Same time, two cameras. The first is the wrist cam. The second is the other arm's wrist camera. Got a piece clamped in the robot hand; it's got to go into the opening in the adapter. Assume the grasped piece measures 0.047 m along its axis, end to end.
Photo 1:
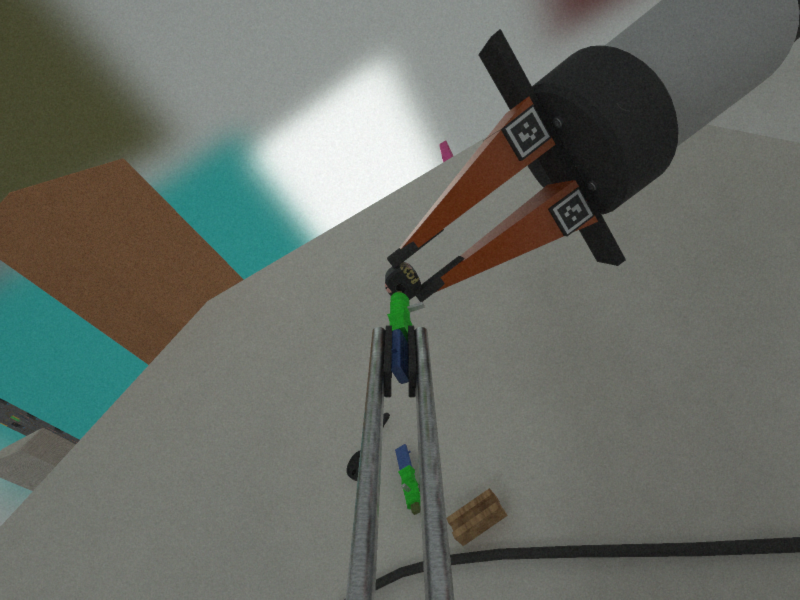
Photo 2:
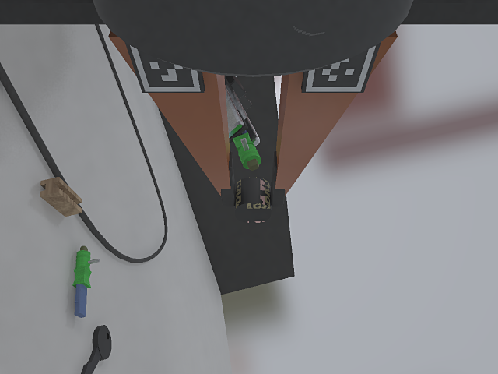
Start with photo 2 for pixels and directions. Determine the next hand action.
Tilt the piece's back end 14.4 degrees right and 14.6 degrees to the near side, pivoting on its tip. Roll it 14.1 degrees counterclockwise, as seen from its back end. Move the piece 1.8 mm left. Then slide it straight in.
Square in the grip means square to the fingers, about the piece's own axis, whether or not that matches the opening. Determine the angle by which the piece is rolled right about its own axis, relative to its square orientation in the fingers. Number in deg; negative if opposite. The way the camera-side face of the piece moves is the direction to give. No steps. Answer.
22.8
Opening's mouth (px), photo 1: (401, 289)
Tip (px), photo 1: (400, 295)
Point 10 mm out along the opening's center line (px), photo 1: (402, 295)
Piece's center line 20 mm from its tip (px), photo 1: (400, 323)
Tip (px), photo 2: (254, 167)
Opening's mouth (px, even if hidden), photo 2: (250, 189)
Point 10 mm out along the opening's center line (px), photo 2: (250, 173)
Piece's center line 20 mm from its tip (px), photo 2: (245, 148)
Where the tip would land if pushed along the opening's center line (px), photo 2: (254, 189)
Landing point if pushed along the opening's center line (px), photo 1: (398, 287)
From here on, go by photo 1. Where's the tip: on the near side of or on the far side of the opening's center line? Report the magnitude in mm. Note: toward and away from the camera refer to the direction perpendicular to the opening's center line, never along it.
1.5 mm to the near side
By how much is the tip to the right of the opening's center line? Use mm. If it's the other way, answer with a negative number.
-1.0
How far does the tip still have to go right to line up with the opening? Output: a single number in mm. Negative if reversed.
1.0
